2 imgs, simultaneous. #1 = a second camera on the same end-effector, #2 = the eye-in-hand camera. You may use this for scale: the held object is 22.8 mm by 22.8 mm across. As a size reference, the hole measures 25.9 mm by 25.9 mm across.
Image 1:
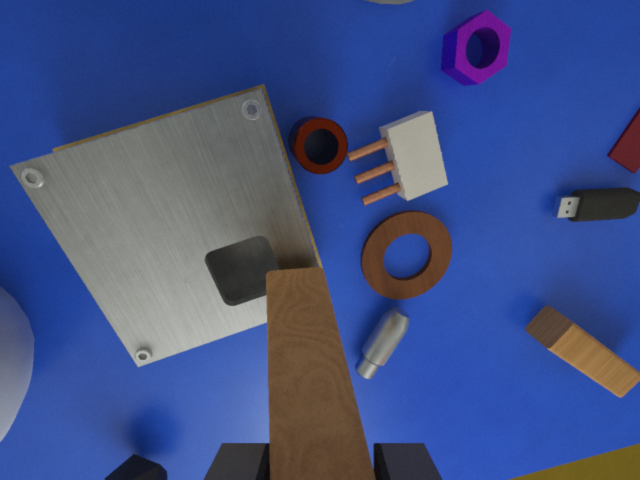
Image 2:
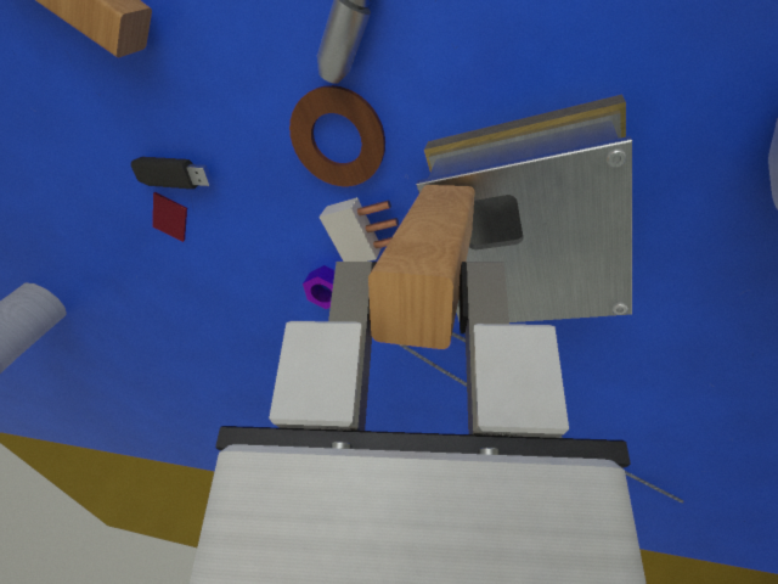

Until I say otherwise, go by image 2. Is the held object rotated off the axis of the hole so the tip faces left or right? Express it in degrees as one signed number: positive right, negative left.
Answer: 0
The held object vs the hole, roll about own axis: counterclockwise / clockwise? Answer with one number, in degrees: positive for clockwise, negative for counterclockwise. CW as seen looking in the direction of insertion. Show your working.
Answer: Across its tip, its midline runs from [422, 209] to [473, 212]
Matched to the hole, that would run from [423, 216] to [472, 205]
So it's rolled about 15° clockwise
Answer: 15
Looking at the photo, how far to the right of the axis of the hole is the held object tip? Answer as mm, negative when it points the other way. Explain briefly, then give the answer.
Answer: Tip at [447, 211], hole at [491, 223]
Gap along the axis ≈ 5.4 mm
Pushed straight in, it lands at [449, 205]
Its miss has a component of 45.0 px left
Scale that way ≈ 2.21 px/mm
Offset = 45.0 / 2.21 = 20.4 mm
Answer: -20.4
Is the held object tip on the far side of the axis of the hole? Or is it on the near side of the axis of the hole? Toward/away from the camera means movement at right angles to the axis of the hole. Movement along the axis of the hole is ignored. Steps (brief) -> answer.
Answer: Image 2: tip at [447, 211], hole at [491, 223]
Image 1: tip at [296, 291], hole at [245, 272]
Let g be the gap along the axis, d the offset away from image 2's camera, and s the offset to the right in image 2
s ≈ -20.4 mm
In image 2 it looks -3.4 mm out along the axis: 0.51 g + 0.85 d + 0.08 s = -3.4
In image 1 it looks 7.1 mm out along the axis: 0.43 g - 0.9 d = 7.1
Solving: g = 5.4 mm, d = -5.3 mm
Answer: near side
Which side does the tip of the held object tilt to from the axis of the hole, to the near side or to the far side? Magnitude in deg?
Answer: 12 deg to the far side
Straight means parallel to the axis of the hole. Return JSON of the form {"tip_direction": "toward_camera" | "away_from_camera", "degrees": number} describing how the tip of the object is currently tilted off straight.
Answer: {"tip_direction": "away_from_camera", "degrees": 12}
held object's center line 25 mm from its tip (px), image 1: [302, 338]
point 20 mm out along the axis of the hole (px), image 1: [244, 296]
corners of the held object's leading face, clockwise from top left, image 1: [265, 271], [324, 266], [323, 309], [269, 314]
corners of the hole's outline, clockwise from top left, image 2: [456, 203], [515, 193], [524, 243], [469, 250]
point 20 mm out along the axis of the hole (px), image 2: [487, 248]
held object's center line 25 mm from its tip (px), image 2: [440, 230]
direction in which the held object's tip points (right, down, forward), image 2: [0.22, -0.48, 0.85]
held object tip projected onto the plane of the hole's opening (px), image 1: [294, 285]
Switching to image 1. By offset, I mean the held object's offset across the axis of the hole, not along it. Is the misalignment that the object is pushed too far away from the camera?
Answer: Yes
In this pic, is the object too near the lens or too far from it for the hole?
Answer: Too far
